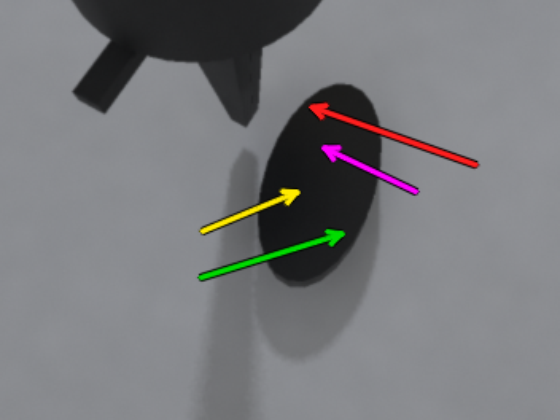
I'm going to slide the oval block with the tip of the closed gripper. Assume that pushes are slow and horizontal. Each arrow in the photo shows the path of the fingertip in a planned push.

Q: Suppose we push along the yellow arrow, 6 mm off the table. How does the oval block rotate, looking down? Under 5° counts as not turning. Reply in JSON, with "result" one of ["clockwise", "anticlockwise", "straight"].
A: {"result": "straight"}
